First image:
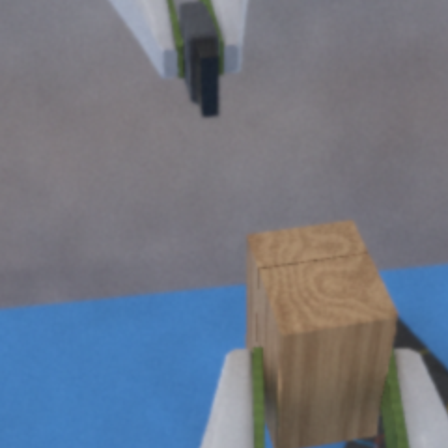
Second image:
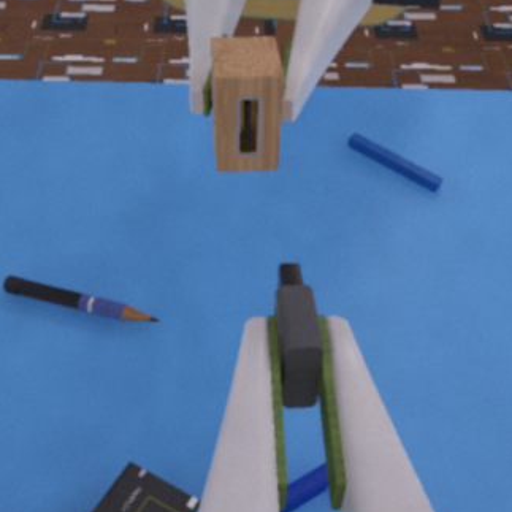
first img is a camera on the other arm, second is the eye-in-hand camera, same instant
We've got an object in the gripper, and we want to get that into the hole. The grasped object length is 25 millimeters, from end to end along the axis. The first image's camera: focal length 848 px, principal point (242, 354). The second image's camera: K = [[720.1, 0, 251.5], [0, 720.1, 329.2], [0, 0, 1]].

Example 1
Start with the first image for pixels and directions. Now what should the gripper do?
Move the object 1 mm right and 3 mm away from the camera. Then slide it straight in.

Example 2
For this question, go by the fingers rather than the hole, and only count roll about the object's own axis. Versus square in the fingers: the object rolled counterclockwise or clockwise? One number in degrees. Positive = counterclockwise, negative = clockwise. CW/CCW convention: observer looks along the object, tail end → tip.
0
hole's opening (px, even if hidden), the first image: (295, 291)
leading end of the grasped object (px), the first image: (210, 88)
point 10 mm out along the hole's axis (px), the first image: (281, 256)
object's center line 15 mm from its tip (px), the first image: (199, 55)
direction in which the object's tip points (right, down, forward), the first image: [0.21, 0.74, -0.65]
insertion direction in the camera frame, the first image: [0.21, 0.72, -0.67]
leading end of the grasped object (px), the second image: (287, 291)
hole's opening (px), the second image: (248, 127)
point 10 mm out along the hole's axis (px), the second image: (251, 146)
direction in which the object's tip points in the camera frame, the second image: [-0.08, -0.71, 0.70]
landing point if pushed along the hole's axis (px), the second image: (256, 120)
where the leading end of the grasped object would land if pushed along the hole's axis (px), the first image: (283, 284)

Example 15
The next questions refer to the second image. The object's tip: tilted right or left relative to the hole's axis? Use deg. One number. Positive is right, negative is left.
0
